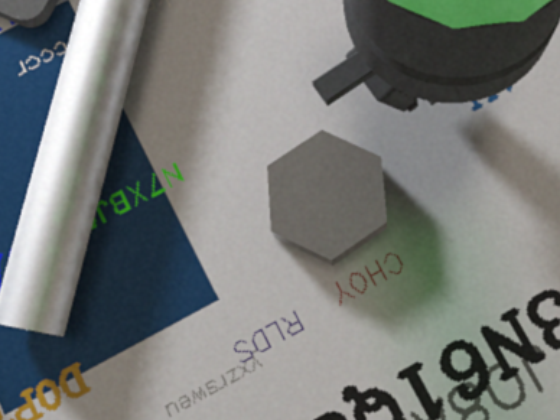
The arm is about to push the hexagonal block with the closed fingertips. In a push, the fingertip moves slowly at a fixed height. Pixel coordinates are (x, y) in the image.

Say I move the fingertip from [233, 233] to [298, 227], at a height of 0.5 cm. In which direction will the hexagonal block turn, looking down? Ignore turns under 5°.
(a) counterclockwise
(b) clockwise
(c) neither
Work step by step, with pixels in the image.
In the image, it goes mostly right.
The center of mass is at [327, 197].
The push's line passes below the center of mass.
Pushing right, below the center of mass, turns it counterclockwise.
Answer: a
